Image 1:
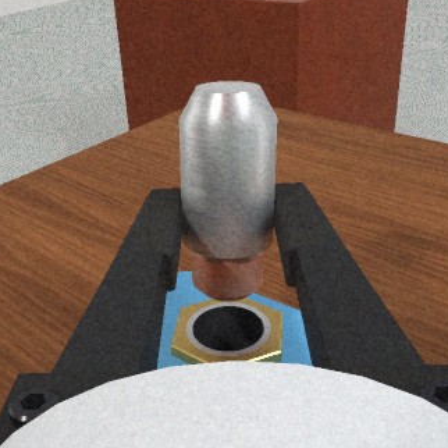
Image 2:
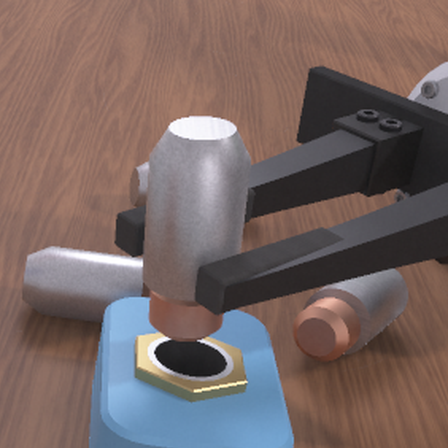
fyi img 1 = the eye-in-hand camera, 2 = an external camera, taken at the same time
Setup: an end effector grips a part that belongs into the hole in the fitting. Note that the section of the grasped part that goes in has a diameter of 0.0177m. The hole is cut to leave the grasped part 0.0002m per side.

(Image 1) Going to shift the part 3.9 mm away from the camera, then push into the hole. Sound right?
No. That move goes the wrong way. Swing the part's tail end 2.2° left and 6.4° toward the camera, pivoting on its leading end. Move the part 3.9 mm toward the camera. Then push it straight in.
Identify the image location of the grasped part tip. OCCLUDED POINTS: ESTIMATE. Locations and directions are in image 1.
(227, 289)
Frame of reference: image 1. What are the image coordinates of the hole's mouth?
(228, 327)
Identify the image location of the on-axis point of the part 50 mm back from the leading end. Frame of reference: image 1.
(227, 90)
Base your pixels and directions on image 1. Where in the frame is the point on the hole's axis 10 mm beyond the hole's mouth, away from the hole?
(226, 295)
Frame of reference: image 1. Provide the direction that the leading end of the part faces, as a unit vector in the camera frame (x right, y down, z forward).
[0.03, 0.92, 0.39]
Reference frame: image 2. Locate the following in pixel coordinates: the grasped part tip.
(184, 328)
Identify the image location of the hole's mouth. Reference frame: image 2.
(190, 357)
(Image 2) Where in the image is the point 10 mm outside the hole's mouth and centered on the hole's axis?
(198, 323)
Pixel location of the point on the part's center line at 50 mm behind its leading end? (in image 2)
(202, 131)
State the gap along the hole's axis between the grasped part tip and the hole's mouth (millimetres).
9.2 mm
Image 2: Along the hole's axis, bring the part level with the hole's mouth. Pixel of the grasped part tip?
(177, 360)
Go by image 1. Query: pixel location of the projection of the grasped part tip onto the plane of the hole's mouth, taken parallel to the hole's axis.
(228, 318)
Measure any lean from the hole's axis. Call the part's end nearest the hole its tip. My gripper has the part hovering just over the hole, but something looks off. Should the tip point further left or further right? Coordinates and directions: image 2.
Further left.
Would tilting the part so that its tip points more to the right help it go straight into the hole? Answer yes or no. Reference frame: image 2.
no
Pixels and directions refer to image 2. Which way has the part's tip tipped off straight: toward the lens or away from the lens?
Away from the lens, by 3.1°.
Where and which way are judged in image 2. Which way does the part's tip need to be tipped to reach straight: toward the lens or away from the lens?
Toward the lens, by 3.1°.
